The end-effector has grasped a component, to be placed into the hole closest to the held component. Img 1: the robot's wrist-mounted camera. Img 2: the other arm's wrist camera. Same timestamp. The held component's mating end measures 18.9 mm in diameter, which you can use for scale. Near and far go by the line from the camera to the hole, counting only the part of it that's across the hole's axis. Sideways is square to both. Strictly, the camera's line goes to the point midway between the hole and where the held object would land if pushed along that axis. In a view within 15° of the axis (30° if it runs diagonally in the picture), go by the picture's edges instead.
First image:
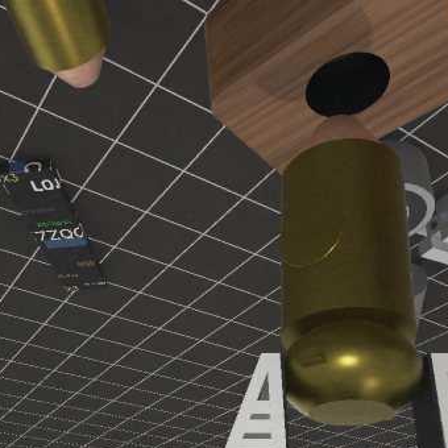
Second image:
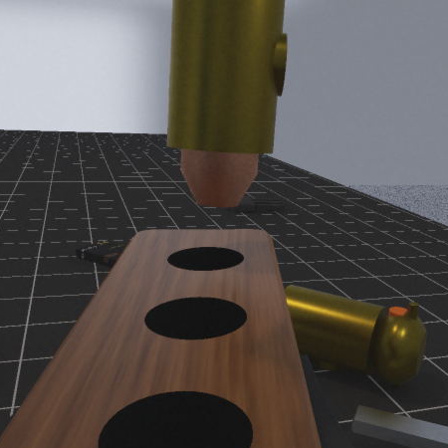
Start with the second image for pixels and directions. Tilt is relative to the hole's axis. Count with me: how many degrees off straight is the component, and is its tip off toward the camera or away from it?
4 degrees, toward the camera.

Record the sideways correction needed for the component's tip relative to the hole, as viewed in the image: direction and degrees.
Right, 4°

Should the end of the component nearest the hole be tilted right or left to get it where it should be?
right

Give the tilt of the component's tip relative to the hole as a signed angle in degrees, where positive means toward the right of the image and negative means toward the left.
-4°

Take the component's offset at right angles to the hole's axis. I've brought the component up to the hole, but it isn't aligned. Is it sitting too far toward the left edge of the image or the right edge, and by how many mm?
The right edge, 3.0 mm

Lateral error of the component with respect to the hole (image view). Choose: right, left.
Right

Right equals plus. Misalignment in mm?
3.0 mm

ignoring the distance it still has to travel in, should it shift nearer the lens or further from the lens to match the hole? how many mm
nearer the lens, 2.6 mm

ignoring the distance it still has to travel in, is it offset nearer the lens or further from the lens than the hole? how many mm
further from the lens, 2.6 mm

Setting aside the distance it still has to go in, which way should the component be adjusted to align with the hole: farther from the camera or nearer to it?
Nearer
